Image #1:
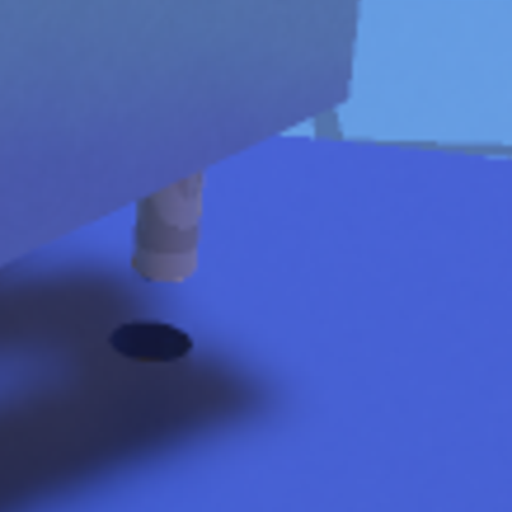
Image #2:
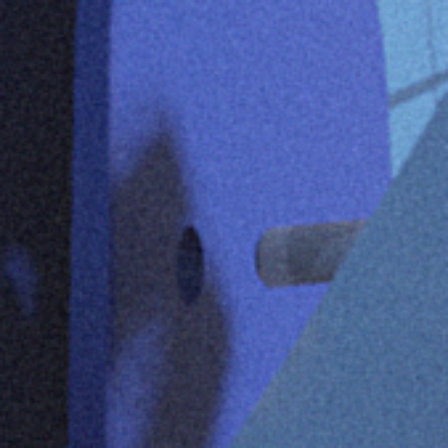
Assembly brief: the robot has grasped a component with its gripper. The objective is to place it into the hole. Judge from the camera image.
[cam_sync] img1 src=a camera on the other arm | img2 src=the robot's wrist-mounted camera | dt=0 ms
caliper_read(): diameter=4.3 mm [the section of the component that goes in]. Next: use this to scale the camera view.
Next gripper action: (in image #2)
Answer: It's lined up and straight, so slide it straight in.
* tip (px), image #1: (163, 274)
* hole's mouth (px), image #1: (150, 341)
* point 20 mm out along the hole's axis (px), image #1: (172, 70)
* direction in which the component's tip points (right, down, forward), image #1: [-0.01, 0.85, 0.53]
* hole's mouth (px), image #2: (190, 265)
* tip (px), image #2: (260, 258)
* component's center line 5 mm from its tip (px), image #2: (326, 252)
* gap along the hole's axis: 5.2 mm
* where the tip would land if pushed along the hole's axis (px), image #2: (193, 265)
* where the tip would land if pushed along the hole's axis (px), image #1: (157, 342)

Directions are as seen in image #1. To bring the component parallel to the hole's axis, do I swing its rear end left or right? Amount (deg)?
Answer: 0°
